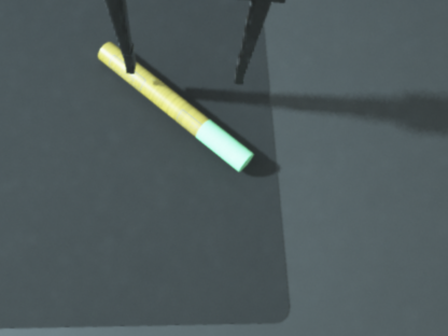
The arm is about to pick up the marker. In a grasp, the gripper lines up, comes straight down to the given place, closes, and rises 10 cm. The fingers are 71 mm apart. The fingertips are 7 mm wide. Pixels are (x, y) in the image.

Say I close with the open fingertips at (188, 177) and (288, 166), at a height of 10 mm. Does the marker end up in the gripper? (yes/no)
no
